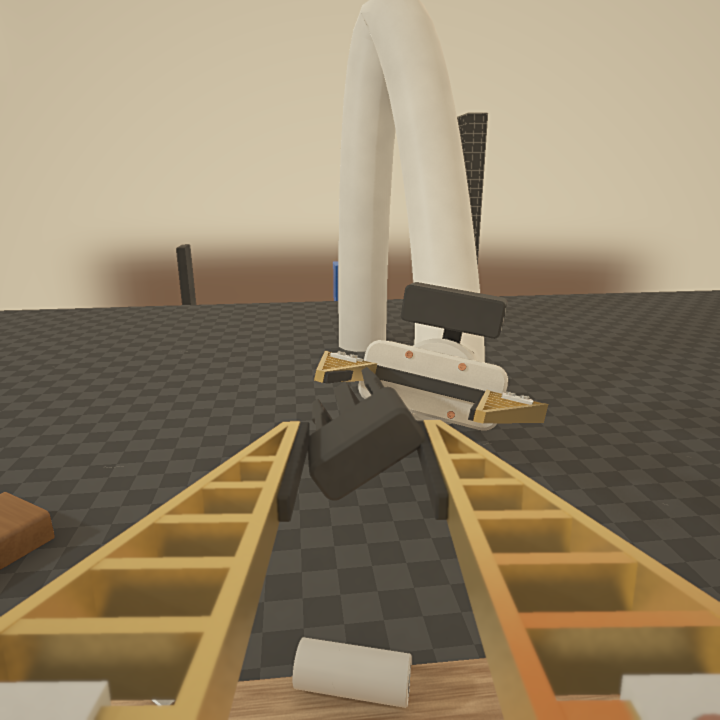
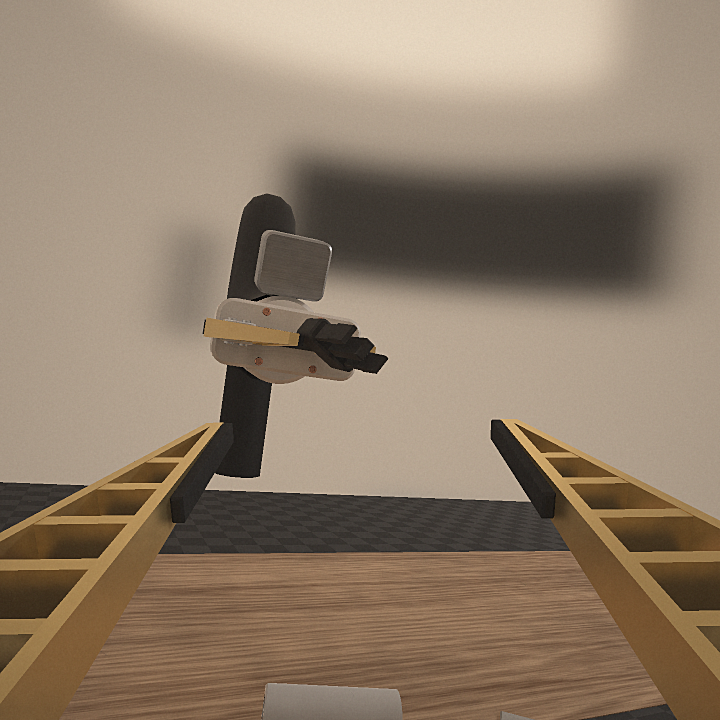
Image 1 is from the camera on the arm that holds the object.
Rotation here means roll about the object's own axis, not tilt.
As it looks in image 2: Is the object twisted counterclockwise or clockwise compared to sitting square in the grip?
clockwise

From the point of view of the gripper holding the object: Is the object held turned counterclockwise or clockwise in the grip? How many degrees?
32° counterclockwise

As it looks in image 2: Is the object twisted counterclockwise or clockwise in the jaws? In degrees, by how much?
32° clockwise

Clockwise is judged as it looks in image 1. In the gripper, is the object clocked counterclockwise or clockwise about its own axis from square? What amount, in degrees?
32° counterclockwise
